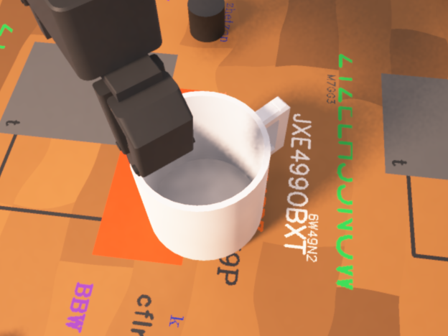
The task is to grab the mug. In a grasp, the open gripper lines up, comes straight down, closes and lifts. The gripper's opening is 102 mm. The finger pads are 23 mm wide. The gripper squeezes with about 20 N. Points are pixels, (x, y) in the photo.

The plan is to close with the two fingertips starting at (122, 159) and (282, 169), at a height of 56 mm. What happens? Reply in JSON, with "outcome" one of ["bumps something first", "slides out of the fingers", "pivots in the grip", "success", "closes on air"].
{"outcome": "success"}
